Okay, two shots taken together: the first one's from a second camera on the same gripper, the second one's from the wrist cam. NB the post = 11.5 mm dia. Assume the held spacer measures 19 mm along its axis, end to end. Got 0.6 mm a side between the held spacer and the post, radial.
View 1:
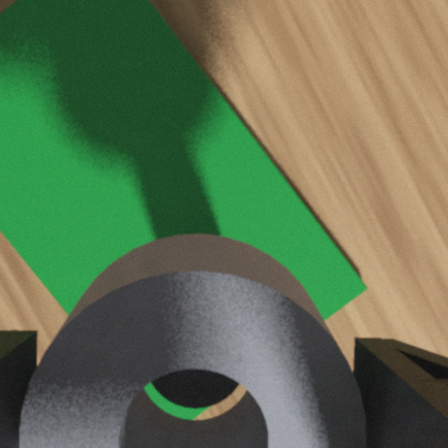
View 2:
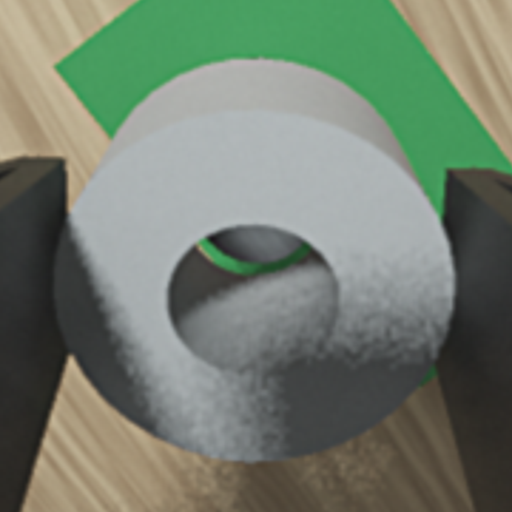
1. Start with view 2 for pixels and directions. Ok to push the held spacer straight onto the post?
Yes. It's lined up and straight, so push it straight on.
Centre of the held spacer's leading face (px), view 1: (196, 364)
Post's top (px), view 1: (195, 359)
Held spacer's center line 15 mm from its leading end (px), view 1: (194, 423)
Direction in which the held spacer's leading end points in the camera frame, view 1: [-0.03, -0.08, 1.00]
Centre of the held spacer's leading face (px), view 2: (255, 213)
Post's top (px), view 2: (255, 208)
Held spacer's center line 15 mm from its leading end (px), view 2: (253, 282)
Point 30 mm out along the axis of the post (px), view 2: (252, 373)
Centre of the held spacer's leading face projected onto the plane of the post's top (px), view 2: (255, 208)
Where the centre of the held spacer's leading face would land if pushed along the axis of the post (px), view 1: (196, 360)
